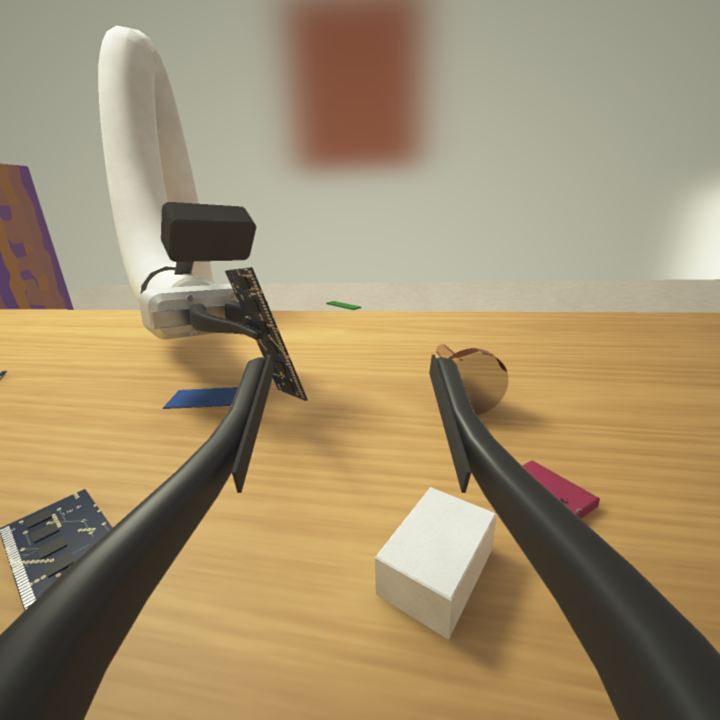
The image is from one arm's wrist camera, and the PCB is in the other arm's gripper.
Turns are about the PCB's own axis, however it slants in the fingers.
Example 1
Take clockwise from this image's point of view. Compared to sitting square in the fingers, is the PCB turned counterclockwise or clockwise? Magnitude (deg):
18.5° counterclockwise
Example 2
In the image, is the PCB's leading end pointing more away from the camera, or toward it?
Toward
